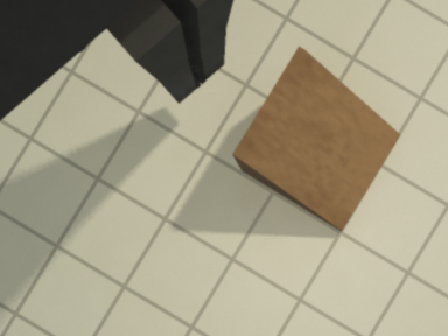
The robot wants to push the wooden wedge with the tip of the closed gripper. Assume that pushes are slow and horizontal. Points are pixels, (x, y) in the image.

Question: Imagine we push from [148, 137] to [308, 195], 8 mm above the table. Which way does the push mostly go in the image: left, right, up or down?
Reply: right

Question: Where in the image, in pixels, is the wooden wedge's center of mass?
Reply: [307, 139]

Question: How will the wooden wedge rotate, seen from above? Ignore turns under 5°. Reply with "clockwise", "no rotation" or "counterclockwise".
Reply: counterclockwise
